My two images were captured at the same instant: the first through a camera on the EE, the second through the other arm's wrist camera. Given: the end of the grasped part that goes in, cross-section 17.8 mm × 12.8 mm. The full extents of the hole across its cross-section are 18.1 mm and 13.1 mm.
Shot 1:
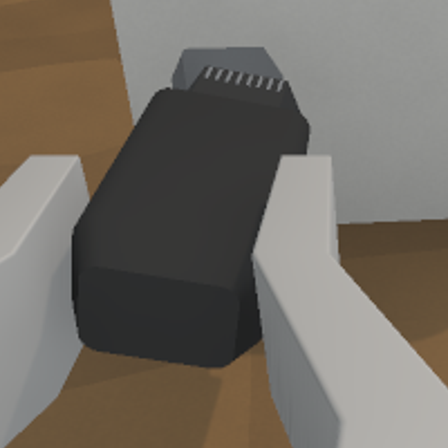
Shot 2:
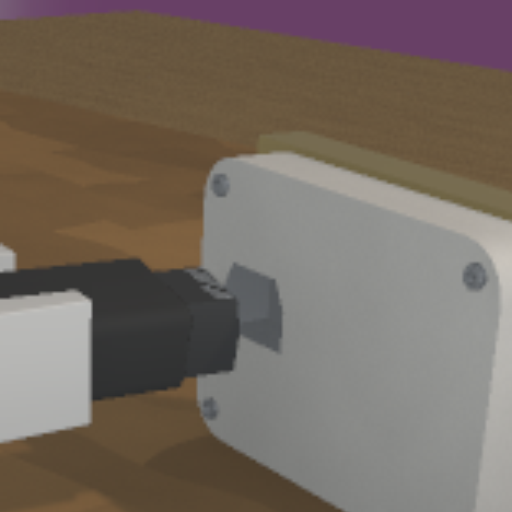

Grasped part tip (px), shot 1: (243, 109)
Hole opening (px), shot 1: (228, 83)
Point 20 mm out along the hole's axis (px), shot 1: (214, 144)
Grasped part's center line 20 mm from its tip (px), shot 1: (215, 178)
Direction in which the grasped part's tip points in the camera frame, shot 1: [0.00, -0.52, 0.86]
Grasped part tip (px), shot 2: (215, 314)
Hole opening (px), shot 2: (252, 305)
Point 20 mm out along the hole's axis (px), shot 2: (160, 321)
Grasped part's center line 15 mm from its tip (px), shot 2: (138, 324)
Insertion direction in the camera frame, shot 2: [0.80, -0.20, 0.56]
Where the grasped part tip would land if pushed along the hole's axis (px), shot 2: (264, 306)
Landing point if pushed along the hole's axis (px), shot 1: (249, 78)

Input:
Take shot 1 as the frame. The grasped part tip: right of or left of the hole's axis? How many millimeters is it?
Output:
3.1 mm right

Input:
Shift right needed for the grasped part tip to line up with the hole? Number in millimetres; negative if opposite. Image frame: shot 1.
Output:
-3.1

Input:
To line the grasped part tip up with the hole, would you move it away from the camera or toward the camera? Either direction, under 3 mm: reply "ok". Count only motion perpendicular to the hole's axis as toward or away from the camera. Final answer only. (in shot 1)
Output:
ok

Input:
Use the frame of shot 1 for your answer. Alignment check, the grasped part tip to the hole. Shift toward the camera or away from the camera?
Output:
Away

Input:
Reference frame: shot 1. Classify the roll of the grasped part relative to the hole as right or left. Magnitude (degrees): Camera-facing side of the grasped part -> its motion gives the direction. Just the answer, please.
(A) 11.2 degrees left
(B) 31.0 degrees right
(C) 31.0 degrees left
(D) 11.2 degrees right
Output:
D

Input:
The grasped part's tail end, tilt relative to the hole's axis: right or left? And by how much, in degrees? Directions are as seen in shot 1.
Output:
5.6 degrees left

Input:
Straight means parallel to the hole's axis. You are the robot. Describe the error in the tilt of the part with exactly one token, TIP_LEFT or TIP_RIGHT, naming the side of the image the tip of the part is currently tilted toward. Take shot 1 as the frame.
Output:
TIP_RIGHT
